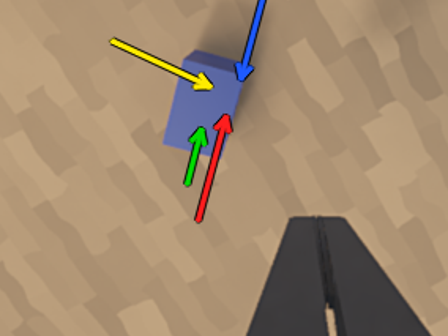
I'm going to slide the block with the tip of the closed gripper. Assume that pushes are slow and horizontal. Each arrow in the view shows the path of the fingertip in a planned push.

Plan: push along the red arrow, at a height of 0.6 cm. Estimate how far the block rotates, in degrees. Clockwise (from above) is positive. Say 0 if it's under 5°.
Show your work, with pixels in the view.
The push goes from (198, 219) to (226, 117).
In the view, it goes mostly up.
The center of mass is at (207, 102). Projected to the push's height, it's at (210, 97).
The push's line passes right of the center of mass.
Pushing up, right of the center of mass, turns it counterclockwise.
Answer: -18
